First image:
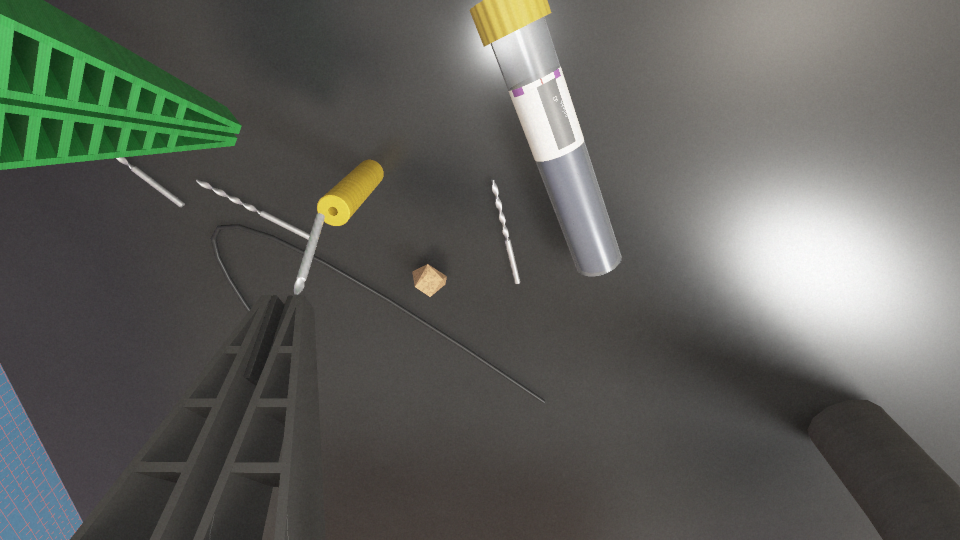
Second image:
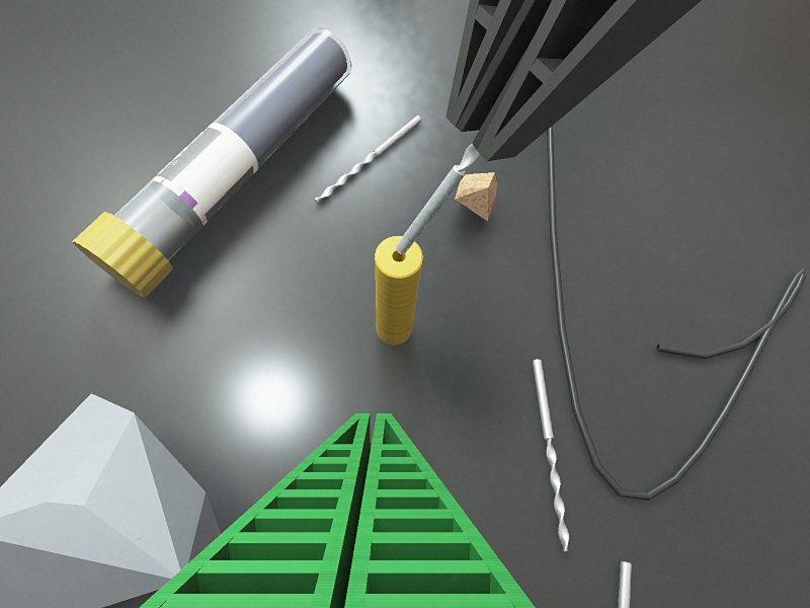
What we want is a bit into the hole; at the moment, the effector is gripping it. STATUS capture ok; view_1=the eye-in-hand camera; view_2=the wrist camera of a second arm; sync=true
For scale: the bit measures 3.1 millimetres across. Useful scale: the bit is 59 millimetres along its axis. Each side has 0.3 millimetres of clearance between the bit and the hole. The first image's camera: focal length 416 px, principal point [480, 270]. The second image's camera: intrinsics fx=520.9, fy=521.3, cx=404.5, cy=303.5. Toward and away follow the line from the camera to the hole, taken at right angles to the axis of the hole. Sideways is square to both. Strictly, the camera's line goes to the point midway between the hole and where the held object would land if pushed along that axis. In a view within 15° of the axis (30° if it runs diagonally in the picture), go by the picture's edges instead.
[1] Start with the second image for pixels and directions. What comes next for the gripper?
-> Swing the bit's rear end 26 degrees left and 19 degrees towards the camera, pivoting on its leading end. Move the bit 2.1 mm away from the camera. Then slide it straight in.
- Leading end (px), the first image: [320, 215]
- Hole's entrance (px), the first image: [333, 211]
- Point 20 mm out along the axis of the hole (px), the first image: [311, 232]
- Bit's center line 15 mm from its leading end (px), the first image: [310, 250]
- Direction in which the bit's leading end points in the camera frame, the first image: [0.06, -0.87, 0.49]
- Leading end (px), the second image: [400, 250]
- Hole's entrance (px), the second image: [398, 256]
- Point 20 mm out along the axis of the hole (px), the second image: [401, 212]
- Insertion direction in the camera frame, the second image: [-0.04, 0.40, 0.91]
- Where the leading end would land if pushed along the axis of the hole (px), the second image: [399, 263]
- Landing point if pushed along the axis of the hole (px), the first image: [327, 208]
